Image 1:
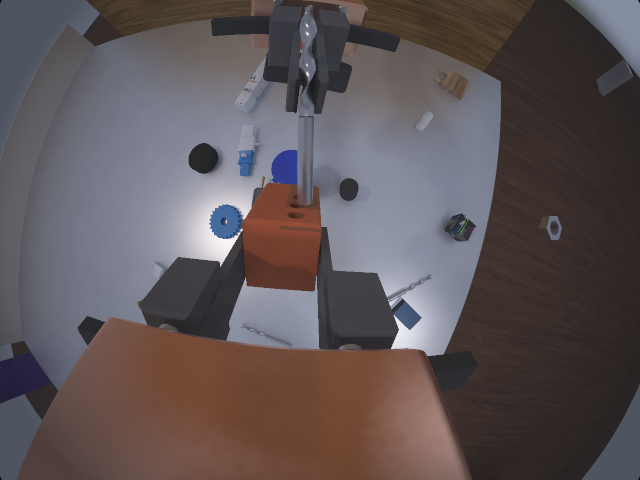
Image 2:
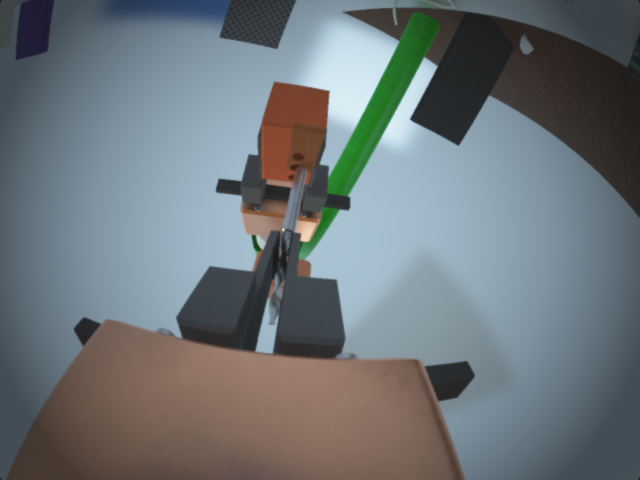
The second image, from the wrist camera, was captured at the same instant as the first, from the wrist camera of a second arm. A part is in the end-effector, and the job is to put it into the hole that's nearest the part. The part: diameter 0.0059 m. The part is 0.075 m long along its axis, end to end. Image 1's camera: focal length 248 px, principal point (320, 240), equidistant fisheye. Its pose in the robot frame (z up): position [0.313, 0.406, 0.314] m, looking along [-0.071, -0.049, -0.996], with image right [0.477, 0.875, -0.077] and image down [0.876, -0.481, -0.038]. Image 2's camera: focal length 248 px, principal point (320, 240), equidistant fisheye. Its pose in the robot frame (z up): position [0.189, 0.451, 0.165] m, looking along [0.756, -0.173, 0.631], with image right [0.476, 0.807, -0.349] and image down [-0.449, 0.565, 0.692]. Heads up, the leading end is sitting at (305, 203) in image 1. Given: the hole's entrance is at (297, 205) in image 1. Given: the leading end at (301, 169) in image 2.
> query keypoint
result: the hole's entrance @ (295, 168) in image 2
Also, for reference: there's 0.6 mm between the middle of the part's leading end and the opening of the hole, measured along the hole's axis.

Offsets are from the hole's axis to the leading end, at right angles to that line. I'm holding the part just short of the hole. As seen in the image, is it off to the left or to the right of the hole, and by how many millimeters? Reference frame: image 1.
To the right, 2.9 mm
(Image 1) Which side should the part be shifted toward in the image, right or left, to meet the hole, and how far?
Left, 2.9 mm
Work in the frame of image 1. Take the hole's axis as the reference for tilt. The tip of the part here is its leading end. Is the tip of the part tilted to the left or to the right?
The tip is tilted to the right.
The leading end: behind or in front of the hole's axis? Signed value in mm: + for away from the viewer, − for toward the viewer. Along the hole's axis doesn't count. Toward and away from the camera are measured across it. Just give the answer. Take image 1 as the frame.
0.6
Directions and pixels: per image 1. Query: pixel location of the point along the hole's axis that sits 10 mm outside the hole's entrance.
(299, 180)
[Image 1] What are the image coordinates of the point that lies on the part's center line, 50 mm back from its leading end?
(307, 71)
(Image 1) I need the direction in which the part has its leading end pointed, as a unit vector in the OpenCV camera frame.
[-0.03, 0.86, 0.50]
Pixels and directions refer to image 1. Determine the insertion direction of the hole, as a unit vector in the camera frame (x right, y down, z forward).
[-0.10, 0.87, 0.48]
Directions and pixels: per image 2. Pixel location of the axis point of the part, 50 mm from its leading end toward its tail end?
(281, 267)
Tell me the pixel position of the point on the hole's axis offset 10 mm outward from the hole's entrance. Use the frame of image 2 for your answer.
(293, 185)
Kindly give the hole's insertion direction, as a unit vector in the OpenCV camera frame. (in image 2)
[0.07, -0.95, 0.29]
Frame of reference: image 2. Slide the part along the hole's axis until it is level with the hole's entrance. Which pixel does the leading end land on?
(301, 168)
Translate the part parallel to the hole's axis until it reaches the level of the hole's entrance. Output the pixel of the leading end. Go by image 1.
(305, 205)
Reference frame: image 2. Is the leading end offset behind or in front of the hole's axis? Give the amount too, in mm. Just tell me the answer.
In front, 0.5 mm
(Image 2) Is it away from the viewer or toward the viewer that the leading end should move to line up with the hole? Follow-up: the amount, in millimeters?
Away, 0.5 mm
